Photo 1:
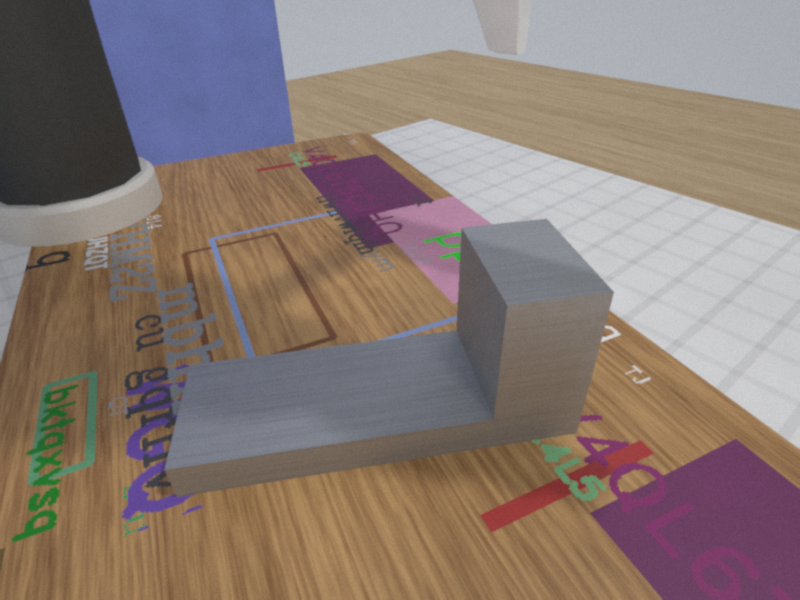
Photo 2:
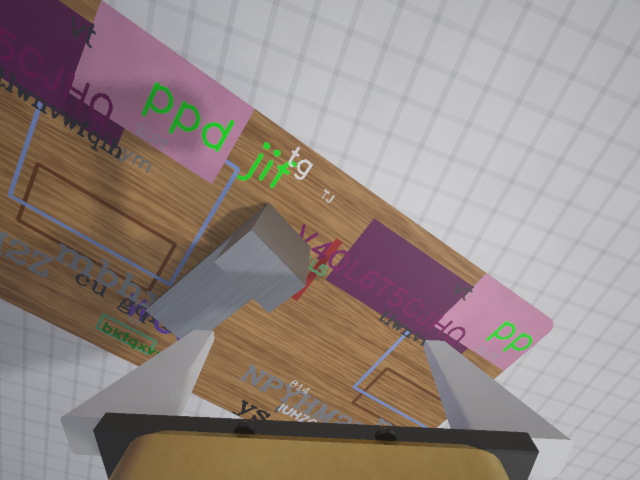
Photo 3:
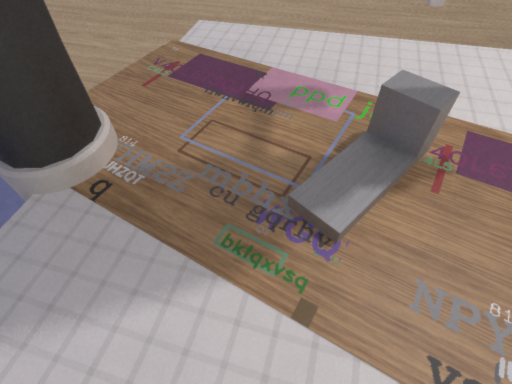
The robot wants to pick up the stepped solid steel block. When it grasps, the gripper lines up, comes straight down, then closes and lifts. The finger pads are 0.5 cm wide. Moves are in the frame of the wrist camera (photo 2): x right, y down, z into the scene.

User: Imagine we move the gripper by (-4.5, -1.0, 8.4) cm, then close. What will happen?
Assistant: A finger catches its edge, and pushes it aside.

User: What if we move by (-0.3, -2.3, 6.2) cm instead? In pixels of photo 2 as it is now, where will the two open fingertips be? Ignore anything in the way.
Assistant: (242, 265) and (385, 271)

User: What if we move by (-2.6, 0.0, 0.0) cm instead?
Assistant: (147, 334) and (357, 344)

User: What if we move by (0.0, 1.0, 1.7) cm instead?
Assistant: (226, 345) and (412, 354)

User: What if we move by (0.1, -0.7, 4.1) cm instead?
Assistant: (241, 299) and (400, 306)
